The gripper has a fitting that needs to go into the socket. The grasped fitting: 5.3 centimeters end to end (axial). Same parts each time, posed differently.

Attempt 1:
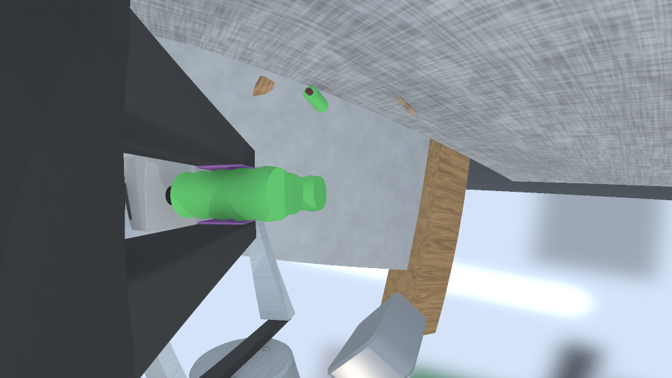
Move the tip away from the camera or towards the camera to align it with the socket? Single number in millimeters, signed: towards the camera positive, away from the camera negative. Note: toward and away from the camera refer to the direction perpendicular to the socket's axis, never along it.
-0.1

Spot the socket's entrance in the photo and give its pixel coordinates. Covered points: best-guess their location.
(172, 195)

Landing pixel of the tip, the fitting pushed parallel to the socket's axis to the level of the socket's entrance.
(172, 195)

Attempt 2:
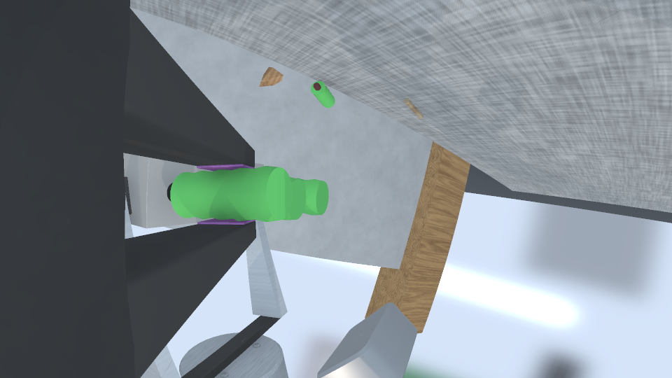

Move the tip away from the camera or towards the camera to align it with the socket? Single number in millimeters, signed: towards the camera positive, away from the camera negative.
0.6

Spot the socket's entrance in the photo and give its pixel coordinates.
(174, 192)

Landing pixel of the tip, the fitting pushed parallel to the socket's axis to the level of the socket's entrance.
(175, 195)

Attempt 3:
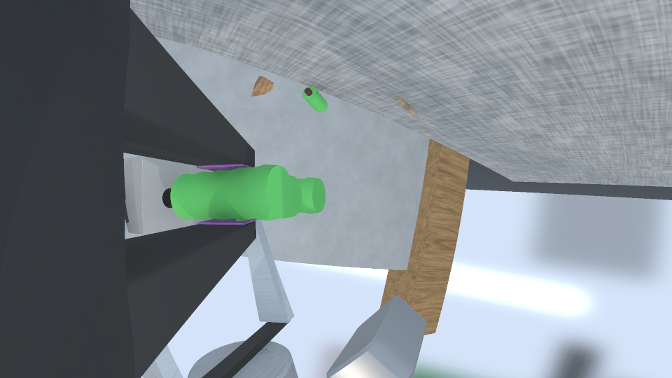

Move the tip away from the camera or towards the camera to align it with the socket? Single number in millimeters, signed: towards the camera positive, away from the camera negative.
1.7

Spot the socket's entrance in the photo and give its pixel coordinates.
(169, 198)

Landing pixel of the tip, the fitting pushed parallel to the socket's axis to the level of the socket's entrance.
(172, 197)

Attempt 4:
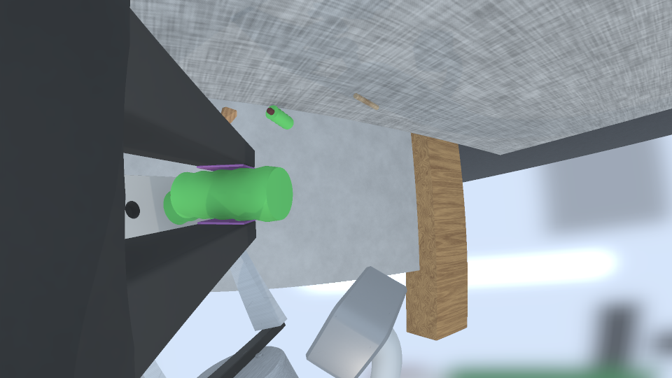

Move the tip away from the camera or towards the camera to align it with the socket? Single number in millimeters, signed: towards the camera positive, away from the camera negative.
6.5

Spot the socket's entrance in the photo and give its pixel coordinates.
(132, 209)

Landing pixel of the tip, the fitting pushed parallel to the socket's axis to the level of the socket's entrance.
(143, 209)

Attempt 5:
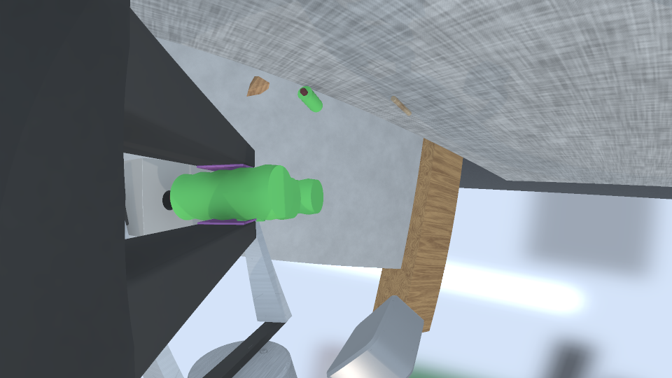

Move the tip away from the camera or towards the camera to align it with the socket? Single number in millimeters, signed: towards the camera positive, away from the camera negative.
0.9

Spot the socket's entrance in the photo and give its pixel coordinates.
(169, 200)

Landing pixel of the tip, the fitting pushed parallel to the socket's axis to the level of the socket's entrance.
(171, 197)

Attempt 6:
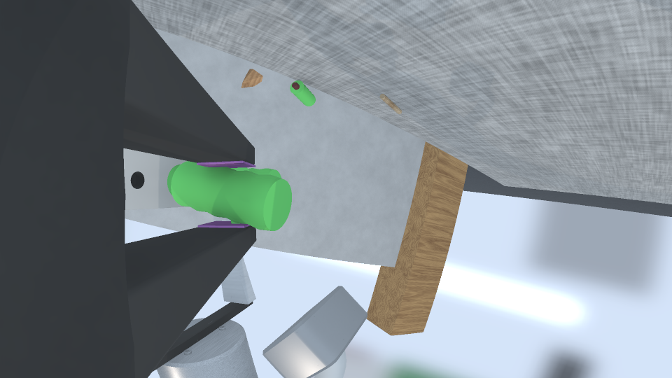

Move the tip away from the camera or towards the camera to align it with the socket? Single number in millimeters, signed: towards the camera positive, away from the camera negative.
1.8

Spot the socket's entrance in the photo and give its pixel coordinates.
(137, 180)

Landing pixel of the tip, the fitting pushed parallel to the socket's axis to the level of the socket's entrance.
(140, 179)

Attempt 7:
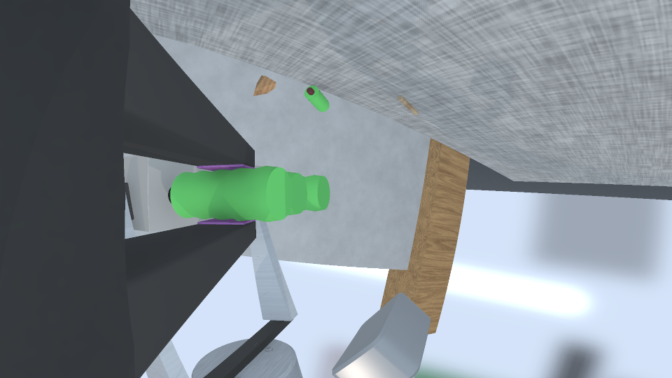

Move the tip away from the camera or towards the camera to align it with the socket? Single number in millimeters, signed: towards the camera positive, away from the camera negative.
0.0

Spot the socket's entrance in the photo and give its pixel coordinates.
(175, 195)

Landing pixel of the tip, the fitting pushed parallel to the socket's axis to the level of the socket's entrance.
(175, 195)

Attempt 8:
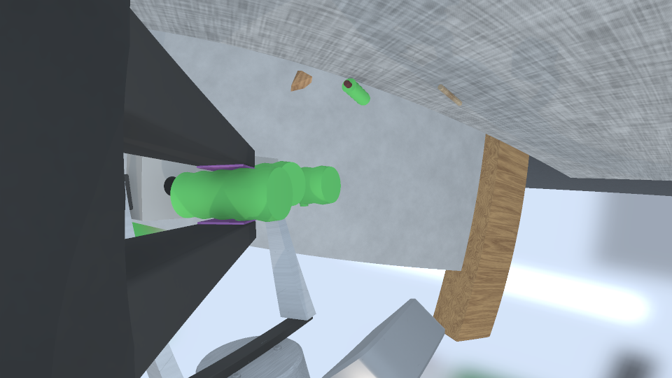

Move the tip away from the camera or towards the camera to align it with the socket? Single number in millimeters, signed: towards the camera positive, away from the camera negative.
-0.1

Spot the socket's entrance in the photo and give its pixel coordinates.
(172, 186)

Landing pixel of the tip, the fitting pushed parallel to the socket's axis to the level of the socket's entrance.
(172, 195)
